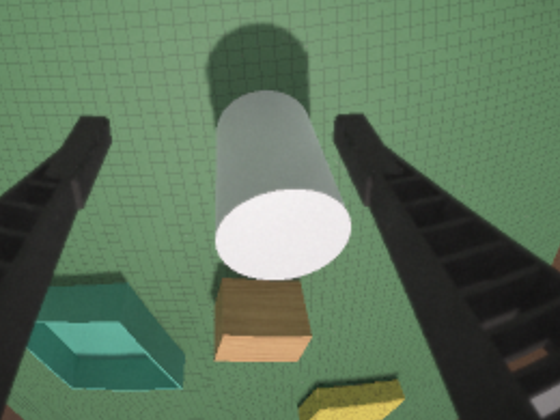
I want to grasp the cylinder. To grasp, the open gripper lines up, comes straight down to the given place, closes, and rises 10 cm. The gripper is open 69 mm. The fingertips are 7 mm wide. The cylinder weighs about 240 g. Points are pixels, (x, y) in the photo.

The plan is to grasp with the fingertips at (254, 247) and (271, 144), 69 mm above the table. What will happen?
It's held firmly, and lifts cleanly.
